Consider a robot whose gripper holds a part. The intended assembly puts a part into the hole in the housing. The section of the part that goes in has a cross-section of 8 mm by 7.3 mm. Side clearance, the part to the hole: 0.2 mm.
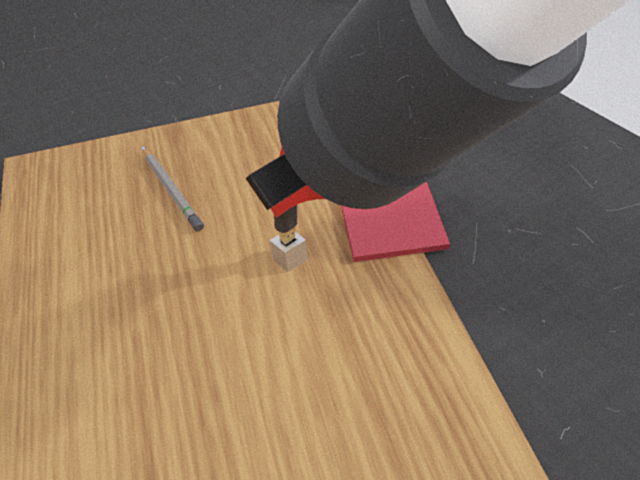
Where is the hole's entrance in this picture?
(287, 240)

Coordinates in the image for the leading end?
(286, 237)

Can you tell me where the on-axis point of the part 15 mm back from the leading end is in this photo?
(285, 221)

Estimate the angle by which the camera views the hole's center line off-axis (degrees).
47

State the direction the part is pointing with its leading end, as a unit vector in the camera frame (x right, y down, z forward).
[-0.01, 0.62, 0.79]

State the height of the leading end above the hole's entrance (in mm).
1.8

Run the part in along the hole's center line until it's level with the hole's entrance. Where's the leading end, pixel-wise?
(286, 239)

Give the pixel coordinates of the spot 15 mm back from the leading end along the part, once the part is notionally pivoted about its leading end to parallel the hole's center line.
(283, 218)

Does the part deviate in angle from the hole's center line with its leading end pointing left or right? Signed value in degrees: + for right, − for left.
-4

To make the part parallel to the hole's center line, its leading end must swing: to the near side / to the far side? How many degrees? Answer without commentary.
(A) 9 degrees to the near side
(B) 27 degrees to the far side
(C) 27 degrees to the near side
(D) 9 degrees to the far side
A

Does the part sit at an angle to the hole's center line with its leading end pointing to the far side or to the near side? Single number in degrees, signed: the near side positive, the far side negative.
-9

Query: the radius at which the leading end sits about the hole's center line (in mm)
0.7
